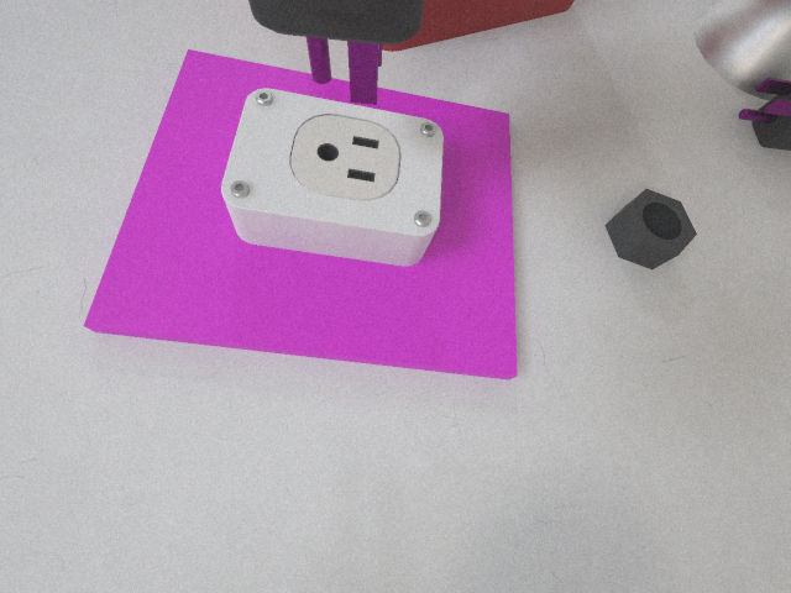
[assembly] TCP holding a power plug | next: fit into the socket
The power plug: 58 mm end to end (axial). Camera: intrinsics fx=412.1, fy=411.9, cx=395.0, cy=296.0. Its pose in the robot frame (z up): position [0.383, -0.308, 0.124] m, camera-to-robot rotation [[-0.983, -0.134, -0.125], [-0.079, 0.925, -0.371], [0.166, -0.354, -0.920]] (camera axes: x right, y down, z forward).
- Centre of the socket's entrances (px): (347, 155)
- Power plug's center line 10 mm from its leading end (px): (343, 43)
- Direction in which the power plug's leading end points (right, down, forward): [-0.06, 0.36, 0.93]
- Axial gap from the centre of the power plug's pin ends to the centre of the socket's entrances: 2.71 cm
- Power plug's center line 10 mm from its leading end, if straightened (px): (348, 43)
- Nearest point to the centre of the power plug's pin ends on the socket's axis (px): (353, 82)
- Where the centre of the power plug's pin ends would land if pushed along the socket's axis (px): (341, 154)
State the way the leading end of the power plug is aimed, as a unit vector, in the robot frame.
[-0.11, -0.01, -0.99]
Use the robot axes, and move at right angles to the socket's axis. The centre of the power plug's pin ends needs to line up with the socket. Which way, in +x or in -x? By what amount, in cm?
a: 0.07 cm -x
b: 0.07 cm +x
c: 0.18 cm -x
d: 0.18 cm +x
c
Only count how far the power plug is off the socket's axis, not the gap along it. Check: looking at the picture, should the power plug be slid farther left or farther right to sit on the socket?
Farther right
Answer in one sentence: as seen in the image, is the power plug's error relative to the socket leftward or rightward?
Its error is leftward.
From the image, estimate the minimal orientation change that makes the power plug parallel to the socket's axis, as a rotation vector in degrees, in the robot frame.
[0, -6, 0]
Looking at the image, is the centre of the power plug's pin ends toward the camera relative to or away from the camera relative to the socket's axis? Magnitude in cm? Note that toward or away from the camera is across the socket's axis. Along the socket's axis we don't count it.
Away, 0.01 cm
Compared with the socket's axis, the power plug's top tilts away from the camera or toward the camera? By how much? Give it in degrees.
0 degrees
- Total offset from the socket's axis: 0.18 cm
